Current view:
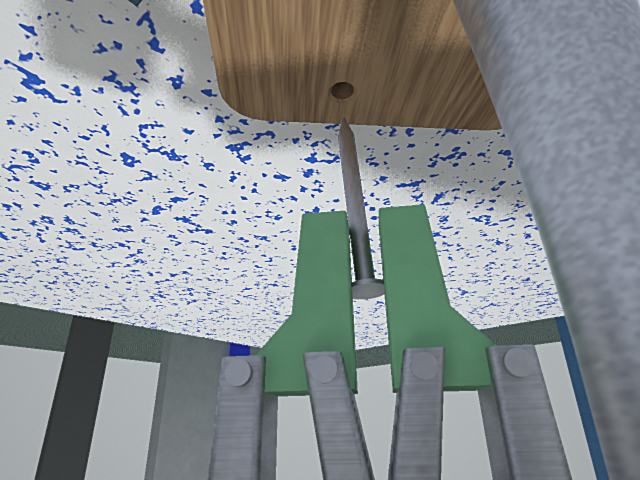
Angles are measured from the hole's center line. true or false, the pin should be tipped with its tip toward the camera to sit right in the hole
true
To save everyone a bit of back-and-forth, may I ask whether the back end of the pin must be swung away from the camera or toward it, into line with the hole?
Away
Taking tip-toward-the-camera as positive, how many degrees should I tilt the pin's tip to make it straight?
3 degrees
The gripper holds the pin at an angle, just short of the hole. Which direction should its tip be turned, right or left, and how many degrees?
Right, 3 degrees
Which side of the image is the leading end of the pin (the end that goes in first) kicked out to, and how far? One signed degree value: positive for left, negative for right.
3°
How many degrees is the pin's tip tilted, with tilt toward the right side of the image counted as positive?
-3°
